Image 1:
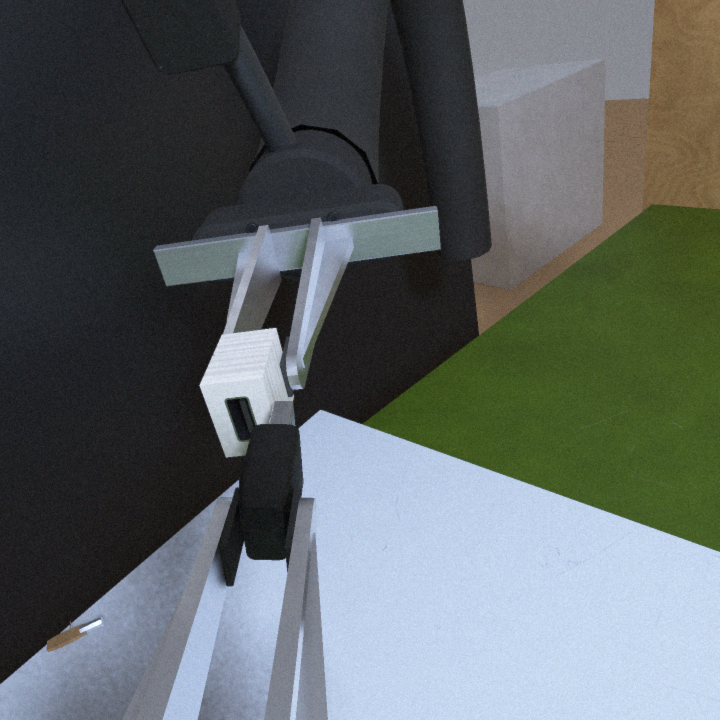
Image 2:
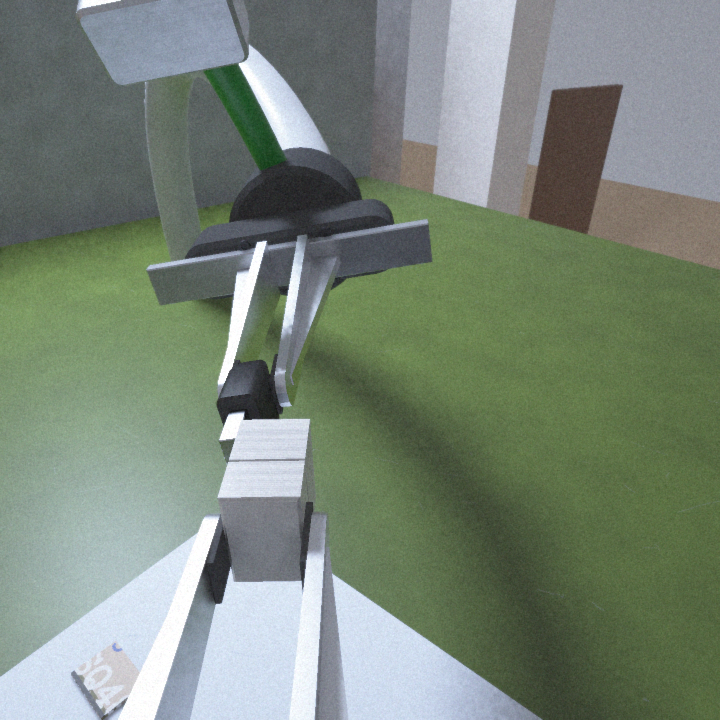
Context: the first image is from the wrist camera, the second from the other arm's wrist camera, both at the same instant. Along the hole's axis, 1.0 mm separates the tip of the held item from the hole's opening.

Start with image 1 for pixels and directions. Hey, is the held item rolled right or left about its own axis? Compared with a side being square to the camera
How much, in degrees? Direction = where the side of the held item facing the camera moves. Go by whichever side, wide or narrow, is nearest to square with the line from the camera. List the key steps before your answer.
Across its tip, its midline runs from [276, 420] to [294, 420]
Square to the camera, that would run from [276, 418] to [294, 421]
So it's rolled about 12° left
Final answer: Left, 12°
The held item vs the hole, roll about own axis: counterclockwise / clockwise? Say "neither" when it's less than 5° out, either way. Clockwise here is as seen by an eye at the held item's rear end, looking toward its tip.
Clockwise
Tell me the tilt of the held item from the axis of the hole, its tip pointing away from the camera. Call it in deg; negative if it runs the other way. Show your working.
If it were straight, the held item would be seen about 39° from end-on
It's seen about 41° from end-on
Its rear end leans 41 - 39 = 2° farther from the camera, so its tip points closer to the camera
Final answer: -2
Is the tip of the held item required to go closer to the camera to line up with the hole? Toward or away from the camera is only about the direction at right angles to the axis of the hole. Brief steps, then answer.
Image 1: tip at [285, 420], hole at [243, 419]
Image 2: tip at [235, 460], hole at [280, 459]
Let g be the gap along the axis, d the offset away from image 1's camera, and s the offset to the right in image 1
s ≈ 9.7 mm
In image 1 it looks -2.5 mm out along the axis: 0.65 g + 0.76 d - 0.04 s = -2.5
In image 2 it looks -1.8 mm out along the axis: 0.65 g - 0.6 d - 0.46 s = -1.8
Solving: g = 0.9 mm, d = -3.5 mm
Final answer: No
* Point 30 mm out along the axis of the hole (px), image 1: [213, 516]
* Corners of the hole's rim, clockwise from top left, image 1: [225, 399], [246, 397], [259, 438], [239, 440]
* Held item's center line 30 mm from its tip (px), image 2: [256, 390]
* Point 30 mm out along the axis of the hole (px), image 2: [293, 387]
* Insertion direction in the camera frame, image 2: [0.00, 0.50, -0.87]
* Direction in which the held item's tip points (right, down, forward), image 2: [0.00, 0.48, -0.88]
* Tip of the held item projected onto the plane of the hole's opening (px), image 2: [234, 463]
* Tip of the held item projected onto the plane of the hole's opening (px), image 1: [286, 417]
